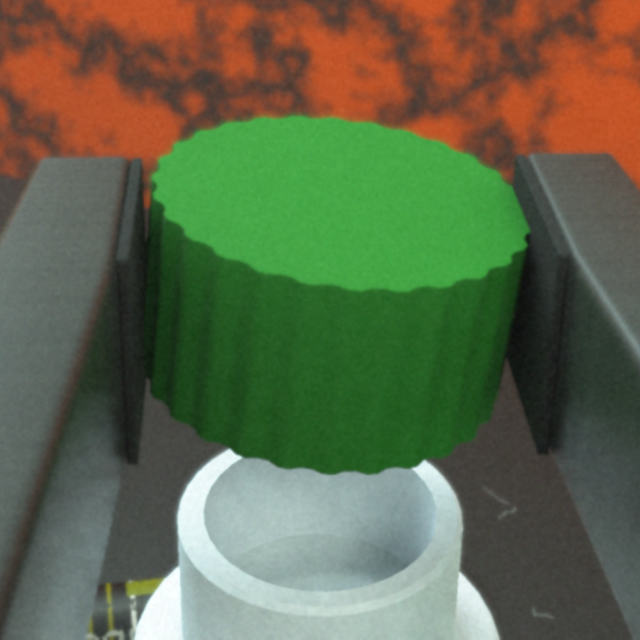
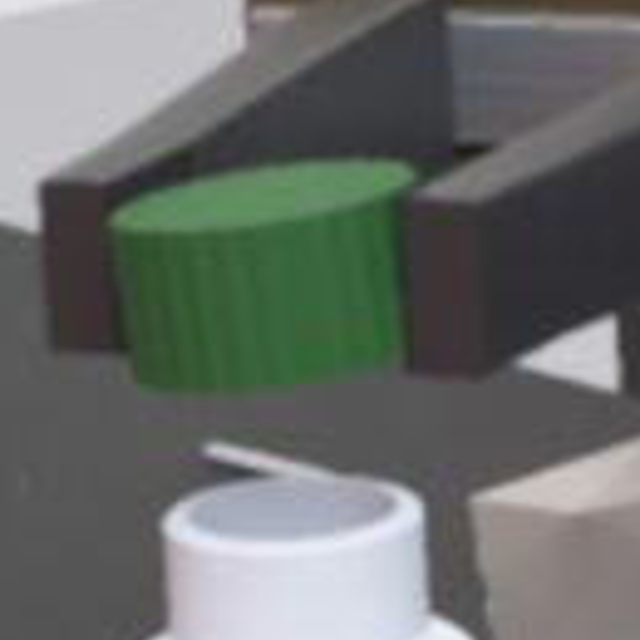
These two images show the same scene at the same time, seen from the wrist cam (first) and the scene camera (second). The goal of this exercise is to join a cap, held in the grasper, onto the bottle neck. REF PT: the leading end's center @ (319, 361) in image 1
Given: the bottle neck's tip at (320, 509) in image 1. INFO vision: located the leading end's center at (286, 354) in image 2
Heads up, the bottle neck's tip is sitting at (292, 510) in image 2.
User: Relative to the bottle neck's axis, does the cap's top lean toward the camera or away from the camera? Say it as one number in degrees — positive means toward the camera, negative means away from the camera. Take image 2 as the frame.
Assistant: -3

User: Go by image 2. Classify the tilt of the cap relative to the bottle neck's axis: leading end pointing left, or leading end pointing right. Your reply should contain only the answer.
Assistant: right

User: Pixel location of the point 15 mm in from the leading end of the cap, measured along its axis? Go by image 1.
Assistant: (337, 232)

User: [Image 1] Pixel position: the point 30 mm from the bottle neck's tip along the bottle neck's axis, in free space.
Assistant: (325, 268)

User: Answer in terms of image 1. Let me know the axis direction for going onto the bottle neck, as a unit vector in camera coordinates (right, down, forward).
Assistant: [-0.02, 0.90, 0.43]

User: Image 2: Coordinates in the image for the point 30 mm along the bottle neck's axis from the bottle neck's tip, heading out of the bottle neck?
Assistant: (276, 266)

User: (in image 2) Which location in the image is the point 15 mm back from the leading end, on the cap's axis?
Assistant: (267, 231)

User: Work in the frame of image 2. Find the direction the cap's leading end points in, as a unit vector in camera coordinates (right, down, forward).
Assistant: [0.16, 0.97, 0.20]

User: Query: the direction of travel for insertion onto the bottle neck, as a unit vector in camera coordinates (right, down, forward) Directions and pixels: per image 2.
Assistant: [0.07, 0.97, 0.25]

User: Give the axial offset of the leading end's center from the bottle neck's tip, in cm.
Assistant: 1.92 cm

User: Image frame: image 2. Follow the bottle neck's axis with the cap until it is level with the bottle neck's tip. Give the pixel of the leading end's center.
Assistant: (296, 510)

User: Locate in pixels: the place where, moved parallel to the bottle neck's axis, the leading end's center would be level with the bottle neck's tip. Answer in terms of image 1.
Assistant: (316, 510)
